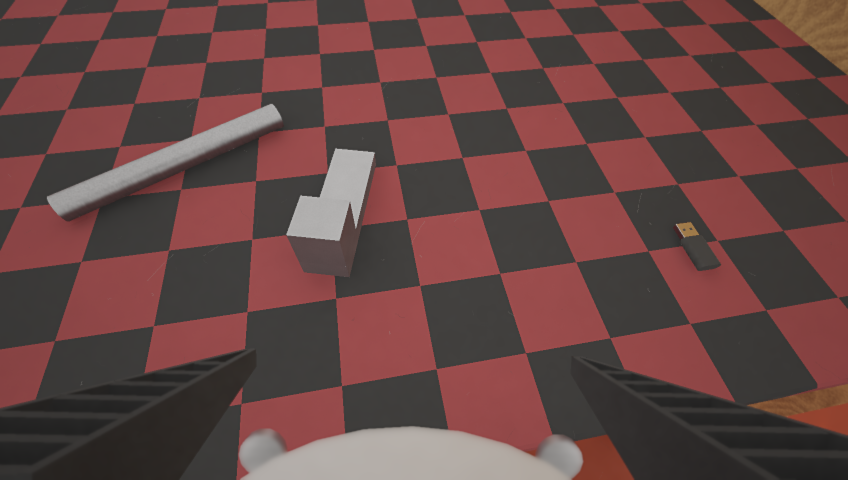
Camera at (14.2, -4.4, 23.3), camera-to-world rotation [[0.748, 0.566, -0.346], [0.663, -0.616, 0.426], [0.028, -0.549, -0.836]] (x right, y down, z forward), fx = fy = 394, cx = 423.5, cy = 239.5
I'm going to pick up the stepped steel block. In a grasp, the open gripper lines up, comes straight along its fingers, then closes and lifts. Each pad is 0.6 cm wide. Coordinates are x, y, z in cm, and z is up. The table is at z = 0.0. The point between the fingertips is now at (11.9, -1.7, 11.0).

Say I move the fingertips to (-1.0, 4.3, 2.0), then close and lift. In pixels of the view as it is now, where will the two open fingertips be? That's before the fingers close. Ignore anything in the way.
(259, 204) and (403, 208)

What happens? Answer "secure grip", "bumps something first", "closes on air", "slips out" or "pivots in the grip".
secure grip
